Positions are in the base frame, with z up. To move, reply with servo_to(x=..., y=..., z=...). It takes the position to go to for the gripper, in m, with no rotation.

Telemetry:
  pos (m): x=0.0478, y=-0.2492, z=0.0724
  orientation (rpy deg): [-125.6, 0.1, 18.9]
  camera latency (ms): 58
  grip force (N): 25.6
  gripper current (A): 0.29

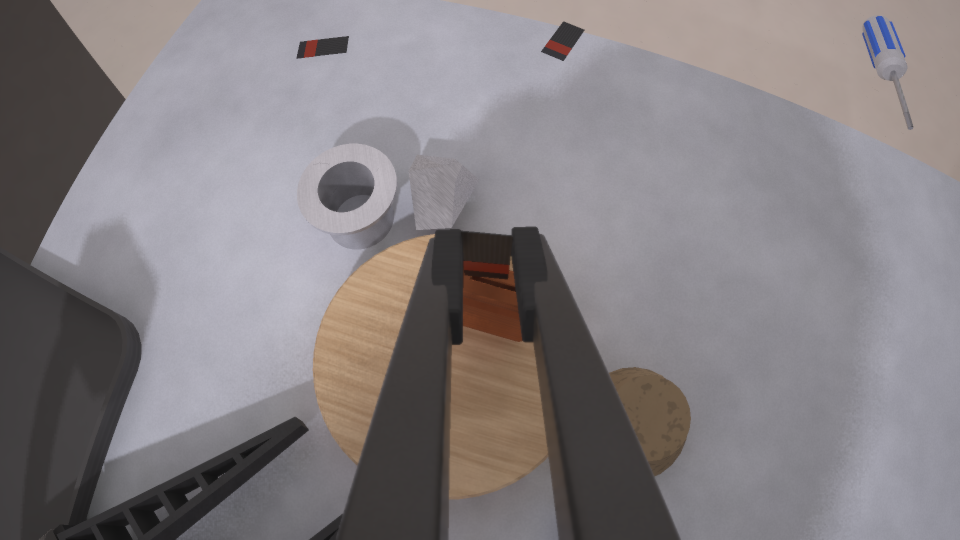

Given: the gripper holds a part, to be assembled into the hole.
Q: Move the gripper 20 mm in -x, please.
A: servo_to(x=0.0278, y=-0.2492, z=0.0724)
